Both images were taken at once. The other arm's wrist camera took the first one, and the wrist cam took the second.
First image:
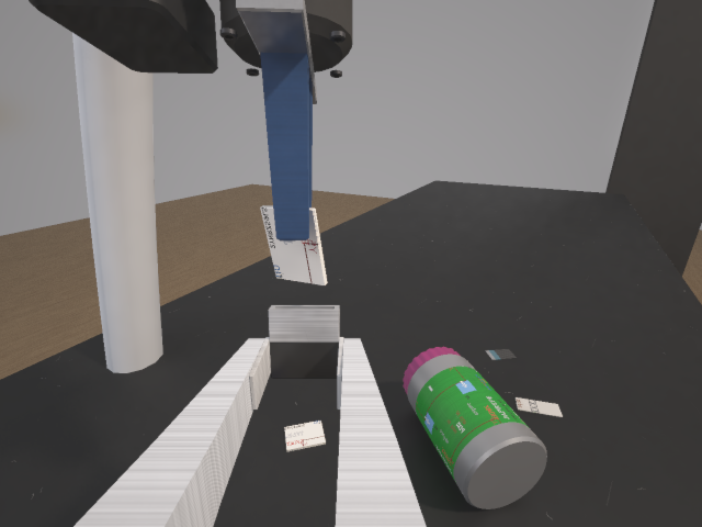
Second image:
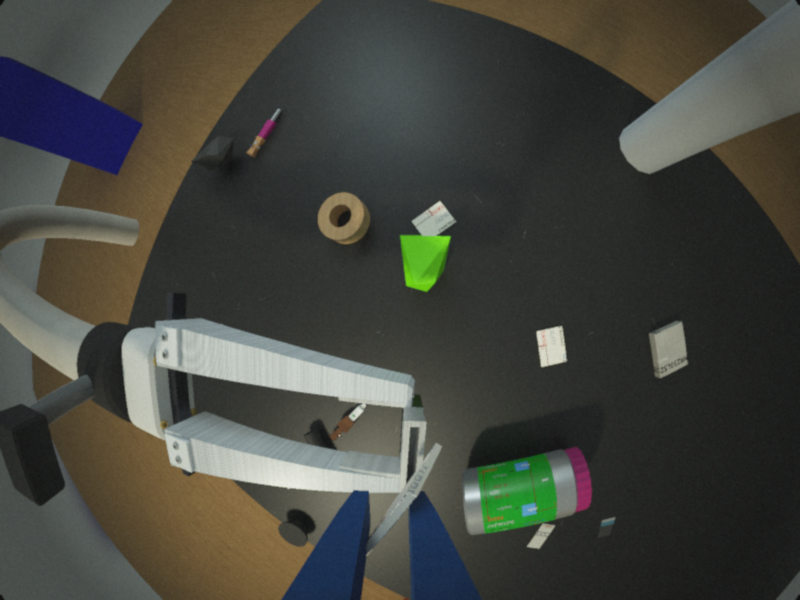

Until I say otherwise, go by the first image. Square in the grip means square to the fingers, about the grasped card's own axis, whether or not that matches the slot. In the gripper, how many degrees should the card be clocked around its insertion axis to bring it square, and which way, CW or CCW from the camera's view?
31° CCW

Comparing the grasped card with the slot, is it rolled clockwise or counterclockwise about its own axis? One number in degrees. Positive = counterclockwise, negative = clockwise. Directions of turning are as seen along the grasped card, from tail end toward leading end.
-26

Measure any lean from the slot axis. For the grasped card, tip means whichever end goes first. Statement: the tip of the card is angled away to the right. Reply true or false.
true

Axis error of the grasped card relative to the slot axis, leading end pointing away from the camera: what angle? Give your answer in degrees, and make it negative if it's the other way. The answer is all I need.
+16

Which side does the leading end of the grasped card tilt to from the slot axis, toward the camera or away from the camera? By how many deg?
away, 16°

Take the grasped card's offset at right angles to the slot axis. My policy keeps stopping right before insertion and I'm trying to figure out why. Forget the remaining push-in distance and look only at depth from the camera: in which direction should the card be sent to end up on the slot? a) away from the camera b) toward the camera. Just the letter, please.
b

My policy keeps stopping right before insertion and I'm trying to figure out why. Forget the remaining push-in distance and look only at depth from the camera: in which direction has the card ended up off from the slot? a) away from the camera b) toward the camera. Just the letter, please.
a

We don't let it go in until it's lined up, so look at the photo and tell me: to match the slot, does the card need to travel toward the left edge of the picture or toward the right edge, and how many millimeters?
Toward the right edge, 1.1 mm

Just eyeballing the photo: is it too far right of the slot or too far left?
It's too far left.

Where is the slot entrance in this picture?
(304, 307)

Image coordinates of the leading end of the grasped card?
(301, 280)

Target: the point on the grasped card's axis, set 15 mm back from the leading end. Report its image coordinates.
(294, 248)

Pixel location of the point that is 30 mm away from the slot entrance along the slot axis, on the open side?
(302, 236)

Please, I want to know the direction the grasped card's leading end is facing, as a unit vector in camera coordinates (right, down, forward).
[0.11, 0.88, 0.45]

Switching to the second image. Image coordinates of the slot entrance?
(412, 459)

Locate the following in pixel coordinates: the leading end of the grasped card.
(418, 473)

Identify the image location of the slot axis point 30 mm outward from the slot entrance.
(416, 514)

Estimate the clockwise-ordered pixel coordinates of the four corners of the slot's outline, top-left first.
(410, 426), (419, 427), (414, 488), (405, 488)

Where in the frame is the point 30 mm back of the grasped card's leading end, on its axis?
(386, 525)

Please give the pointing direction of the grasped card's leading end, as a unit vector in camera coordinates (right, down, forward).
[0.28, 0.12, 0.95]

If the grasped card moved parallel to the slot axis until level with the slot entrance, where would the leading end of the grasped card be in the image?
(416, 456)

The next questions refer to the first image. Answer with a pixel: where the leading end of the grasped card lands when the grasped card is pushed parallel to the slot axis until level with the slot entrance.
(301, 306)
